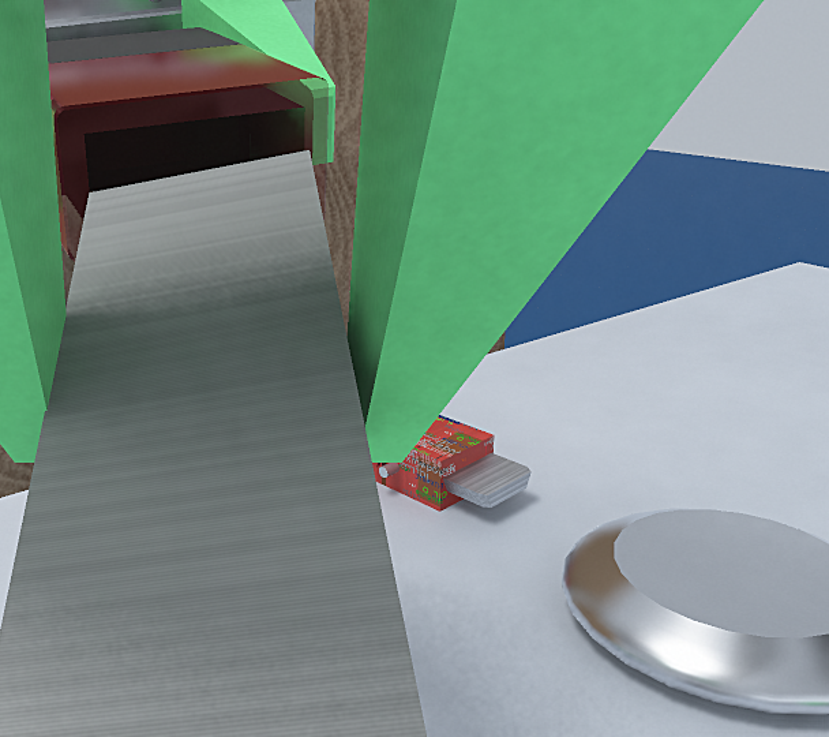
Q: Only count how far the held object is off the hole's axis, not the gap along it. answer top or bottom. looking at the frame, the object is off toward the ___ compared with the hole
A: bottom

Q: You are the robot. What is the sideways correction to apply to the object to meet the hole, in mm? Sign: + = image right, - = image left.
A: +3 mm

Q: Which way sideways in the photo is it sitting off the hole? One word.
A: left

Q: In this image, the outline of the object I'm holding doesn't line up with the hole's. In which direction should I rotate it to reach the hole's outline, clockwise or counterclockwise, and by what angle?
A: Clockwise, 11°.

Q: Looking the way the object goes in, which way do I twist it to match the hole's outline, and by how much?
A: Clockwise, 11°

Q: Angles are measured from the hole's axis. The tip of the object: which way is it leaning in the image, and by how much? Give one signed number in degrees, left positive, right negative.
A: -18°

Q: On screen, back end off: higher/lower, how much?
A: Lower, 11°

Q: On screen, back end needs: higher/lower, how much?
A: Higher, 11°

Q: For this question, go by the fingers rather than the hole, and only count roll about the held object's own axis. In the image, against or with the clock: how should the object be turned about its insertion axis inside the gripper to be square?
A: with the clock

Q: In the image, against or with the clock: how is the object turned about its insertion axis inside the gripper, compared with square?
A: against the clock
